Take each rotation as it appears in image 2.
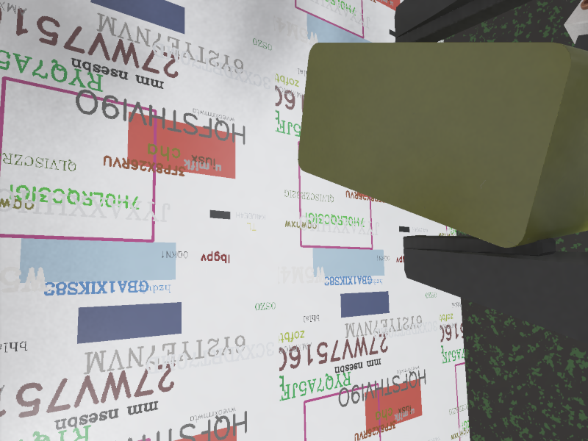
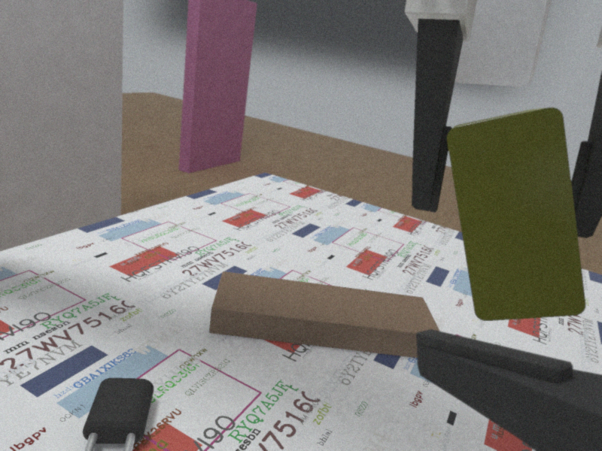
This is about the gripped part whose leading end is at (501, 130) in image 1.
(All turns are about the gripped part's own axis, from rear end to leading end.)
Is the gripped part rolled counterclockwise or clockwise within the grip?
Counterclockwise
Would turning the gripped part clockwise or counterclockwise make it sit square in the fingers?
Clockwise
